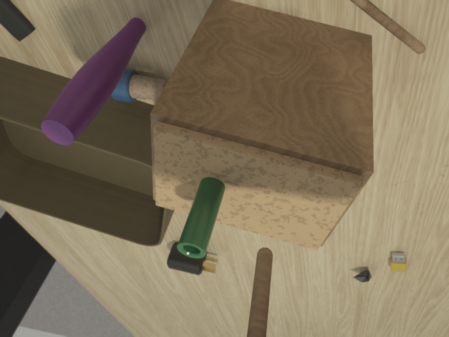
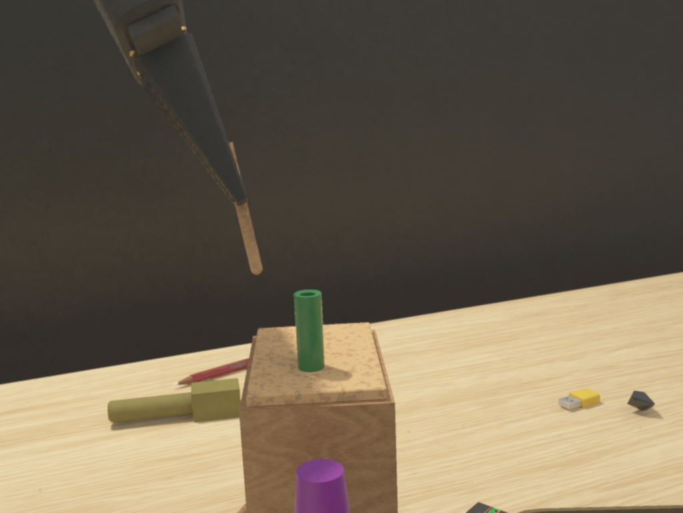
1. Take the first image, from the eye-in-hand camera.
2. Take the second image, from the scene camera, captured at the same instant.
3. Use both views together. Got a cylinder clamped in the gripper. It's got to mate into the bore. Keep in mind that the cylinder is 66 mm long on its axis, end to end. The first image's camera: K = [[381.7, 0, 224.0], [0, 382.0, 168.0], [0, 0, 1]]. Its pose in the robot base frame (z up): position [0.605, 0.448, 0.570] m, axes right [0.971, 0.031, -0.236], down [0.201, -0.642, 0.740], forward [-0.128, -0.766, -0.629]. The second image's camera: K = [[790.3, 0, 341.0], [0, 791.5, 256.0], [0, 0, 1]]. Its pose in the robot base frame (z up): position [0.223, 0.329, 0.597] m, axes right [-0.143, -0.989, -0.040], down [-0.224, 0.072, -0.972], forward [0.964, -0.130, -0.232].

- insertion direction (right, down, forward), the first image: [0.24, -0.74, 0.63]
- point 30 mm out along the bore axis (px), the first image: (168, 319)
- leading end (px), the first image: (265, 249)
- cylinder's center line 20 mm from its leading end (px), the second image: (248, 235)
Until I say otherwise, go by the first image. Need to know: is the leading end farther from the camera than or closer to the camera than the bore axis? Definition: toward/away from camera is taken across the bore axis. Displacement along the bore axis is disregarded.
closer
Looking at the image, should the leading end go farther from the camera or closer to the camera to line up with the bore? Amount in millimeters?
24 mm farther
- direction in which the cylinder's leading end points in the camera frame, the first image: [0.16, -0.64, 0.75]
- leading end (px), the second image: (257, 274)
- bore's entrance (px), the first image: (191, 250)
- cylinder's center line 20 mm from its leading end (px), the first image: (260, 297)
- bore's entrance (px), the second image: (307, 293)
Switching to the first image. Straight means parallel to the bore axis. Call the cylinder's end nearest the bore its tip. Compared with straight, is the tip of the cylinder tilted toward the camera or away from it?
The tip is tilted 10° away from the camera.
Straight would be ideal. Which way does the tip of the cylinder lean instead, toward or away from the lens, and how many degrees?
Away from the lens, 10°
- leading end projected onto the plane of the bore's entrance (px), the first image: (266, 241)
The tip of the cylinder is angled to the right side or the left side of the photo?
It is angled to the left side.
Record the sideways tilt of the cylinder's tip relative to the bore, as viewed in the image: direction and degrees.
Left, 3°
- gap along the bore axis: 3 mm
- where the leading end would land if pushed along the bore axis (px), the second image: (258, 280)
